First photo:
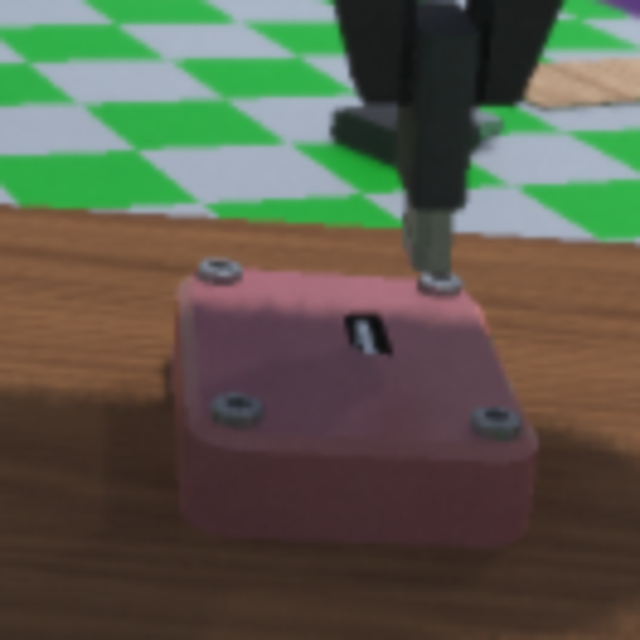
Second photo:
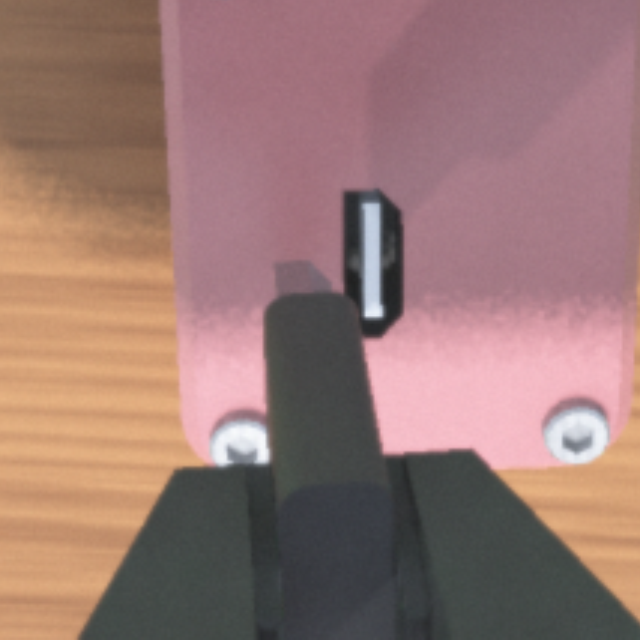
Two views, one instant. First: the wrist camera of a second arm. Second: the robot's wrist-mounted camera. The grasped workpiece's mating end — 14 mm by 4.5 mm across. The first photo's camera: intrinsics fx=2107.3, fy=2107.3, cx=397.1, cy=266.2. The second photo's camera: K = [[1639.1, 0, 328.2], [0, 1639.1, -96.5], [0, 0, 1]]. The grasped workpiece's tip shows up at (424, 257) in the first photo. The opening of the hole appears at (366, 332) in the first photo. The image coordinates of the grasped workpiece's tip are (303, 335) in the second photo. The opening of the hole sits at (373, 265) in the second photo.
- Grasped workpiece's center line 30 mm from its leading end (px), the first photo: (439, 22)
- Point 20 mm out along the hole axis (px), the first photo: (383, 182)
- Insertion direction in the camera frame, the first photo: [-0.11, 0.94, 0.33]
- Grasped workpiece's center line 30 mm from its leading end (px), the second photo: (337, 606)
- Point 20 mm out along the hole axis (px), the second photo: (389, 405)
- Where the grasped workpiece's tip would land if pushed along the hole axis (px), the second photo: (301, 265)
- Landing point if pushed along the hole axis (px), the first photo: (415, 335)
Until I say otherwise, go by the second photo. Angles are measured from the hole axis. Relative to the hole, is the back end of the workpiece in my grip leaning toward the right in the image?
Yes
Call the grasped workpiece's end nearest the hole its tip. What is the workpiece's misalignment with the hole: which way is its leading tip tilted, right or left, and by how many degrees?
Left, 3 degrees
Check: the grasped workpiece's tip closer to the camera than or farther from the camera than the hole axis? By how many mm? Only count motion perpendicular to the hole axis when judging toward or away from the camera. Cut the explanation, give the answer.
Closer, 1 mm
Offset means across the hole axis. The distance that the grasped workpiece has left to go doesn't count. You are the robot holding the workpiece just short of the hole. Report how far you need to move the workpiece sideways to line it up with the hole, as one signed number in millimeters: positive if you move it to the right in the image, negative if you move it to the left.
+6 mm
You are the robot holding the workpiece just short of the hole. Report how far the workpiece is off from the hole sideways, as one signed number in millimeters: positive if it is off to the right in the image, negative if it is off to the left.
-6 mm
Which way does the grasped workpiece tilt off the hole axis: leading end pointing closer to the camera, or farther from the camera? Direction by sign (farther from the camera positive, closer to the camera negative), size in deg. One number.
0
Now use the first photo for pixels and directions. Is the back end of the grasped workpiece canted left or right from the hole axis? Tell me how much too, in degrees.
Left, 3°
